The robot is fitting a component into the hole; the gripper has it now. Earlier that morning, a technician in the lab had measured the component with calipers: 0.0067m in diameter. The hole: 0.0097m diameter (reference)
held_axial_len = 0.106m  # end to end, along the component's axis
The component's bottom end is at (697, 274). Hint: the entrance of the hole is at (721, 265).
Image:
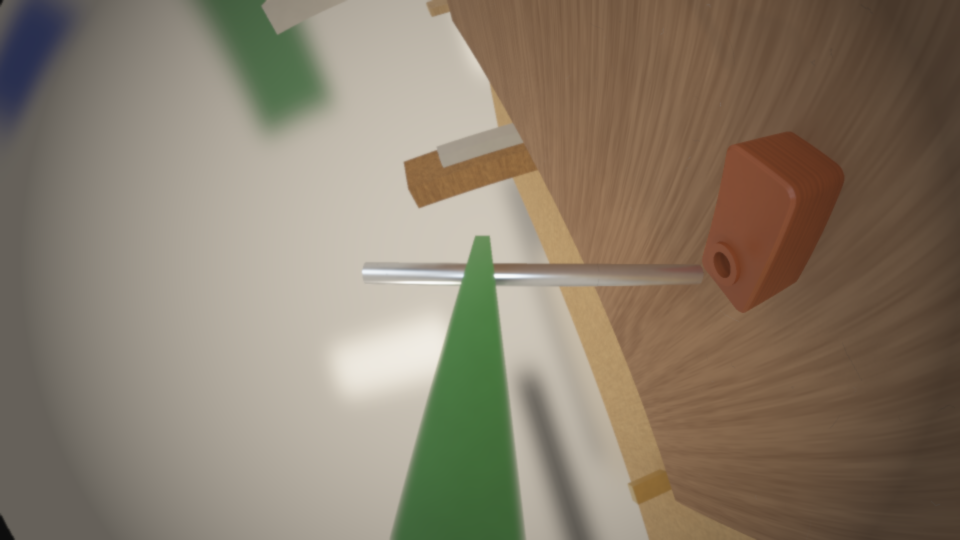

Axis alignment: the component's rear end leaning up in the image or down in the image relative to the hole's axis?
Up
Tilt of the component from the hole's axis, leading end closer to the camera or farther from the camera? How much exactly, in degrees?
Farther, 5°
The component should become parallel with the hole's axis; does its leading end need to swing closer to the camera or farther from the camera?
Closer
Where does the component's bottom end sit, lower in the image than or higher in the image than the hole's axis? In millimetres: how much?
Higher, 0.5 mm
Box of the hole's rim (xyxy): [713, 251, 730, 278]
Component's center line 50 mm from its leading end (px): (553, 274)
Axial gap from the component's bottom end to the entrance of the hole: 12.0 mm
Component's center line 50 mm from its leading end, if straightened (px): (560, 328)
